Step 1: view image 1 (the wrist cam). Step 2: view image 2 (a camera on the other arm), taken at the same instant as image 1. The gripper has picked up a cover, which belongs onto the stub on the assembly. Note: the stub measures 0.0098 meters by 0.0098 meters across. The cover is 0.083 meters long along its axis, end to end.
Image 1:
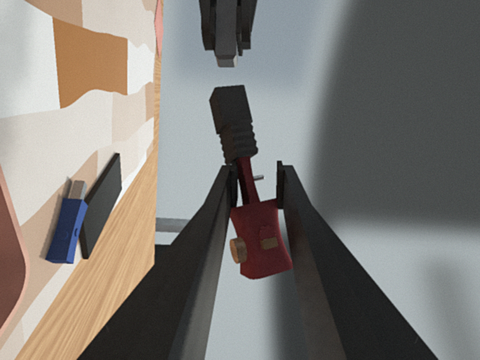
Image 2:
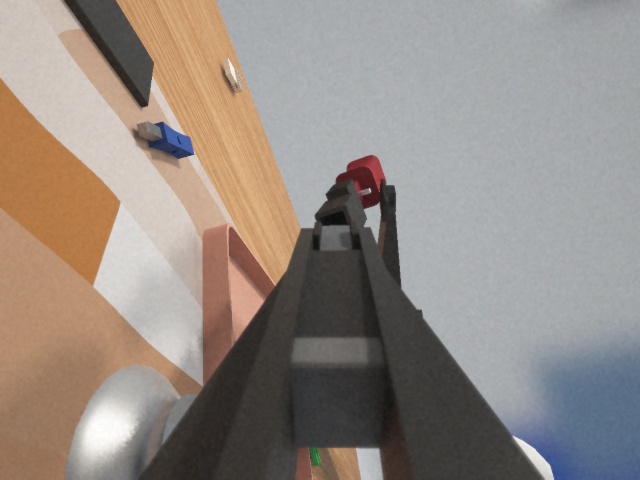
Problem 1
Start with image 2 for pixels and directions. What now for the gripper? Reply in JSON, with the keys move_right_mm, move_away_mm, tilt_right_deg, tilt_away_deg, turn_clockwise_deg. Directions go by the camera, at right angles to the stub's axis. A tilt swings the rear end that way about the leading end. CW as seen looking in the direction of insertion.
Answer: {"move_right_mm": 0.0, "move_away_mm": -0.1, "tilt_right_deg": -13, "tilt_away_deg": 4, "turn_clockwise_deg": -20}
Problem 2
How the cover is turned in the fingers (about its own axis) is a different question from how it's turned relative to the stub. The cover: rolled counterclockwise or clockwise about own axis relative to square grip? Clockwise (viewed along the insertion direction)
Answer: Clockwise
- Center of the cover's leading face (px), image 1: (226, 92)
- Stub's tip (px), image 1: (226, 63)
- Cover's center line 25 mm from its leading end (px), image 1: (237, 143)
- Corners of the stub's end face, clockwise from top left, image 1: (218, 59), (233, 59), (234, 67), (220, 67)
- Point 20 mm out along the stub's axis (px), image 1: (225, 103)
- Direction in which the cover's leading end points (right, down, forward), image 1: [-0.22, -0.97, 0.09]
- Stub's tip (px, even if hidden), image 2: (335, 237)
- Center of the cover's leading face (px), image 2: (335, 225)
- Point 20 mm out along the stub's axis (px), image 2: (335, 221)
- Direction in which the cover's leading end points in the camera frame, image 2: [-0.26, 0.39, -0.88]
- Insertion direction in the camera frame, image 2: [-0.04, 0.33, -0.94]
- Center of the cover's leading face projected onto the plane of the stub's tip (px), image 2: (335, 237)
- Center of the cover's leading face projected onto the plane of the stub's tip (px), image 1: (226, 63)
